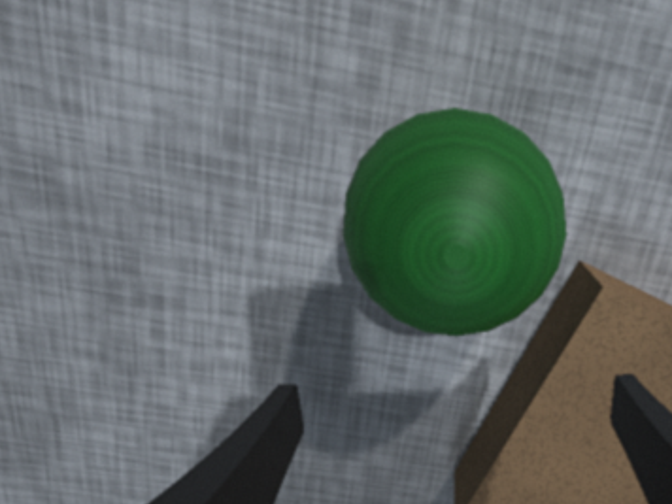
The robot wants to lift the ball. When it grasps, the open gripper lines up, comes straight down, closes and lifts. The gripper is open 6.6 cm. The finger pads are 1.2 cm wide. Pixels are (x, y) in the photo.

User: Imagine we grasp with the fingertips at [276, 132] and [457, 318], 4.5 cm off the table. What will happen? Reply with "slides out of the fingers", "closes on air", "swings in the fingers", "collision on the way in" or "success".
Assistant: collision on the way in
